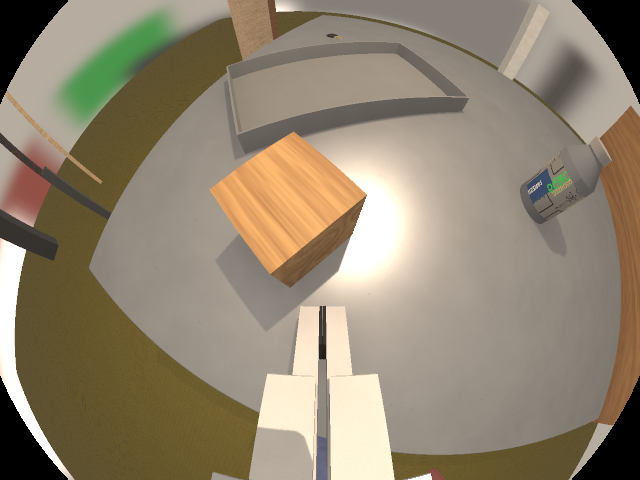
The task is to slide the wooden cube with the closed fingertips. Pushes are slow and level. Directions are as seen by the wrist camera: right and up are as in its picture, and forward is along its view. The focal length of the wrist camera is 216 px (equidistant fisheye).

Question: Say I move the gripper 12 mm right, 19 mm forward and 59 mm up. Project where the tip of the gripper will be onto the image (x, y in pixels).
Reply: (338, 228)

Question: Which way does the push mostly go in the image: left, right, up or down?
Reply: up

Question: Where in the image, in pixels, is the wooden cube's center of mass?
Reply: (290, 214)

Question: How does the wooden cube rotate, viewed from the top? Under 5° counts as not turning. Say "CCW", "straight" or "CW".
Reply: CCW

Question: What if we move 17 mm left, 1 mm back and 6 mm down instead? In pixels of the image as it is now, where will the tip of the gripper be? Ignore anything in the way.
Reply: (297, 321)
